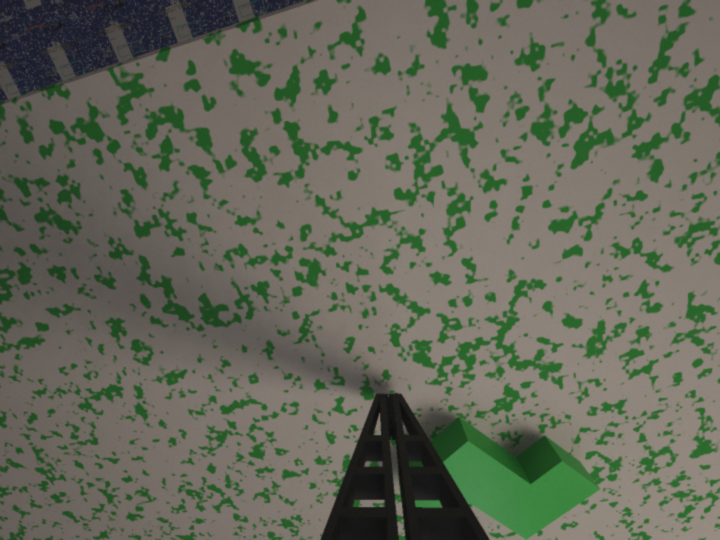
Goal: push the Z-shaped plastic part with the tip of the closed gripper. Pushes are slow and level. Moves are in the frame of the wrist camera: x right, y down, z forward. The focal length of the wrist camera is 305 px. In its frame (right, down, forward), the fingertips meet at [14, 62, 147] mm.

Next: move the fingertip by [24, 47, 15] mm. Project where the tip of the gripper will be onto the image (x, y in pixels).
[431, 476]

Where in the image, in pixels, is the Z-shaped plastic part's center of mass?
[493, 479]

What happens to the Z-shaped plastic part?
It slides, and turns counterclockwise by about 20° (seen from above).
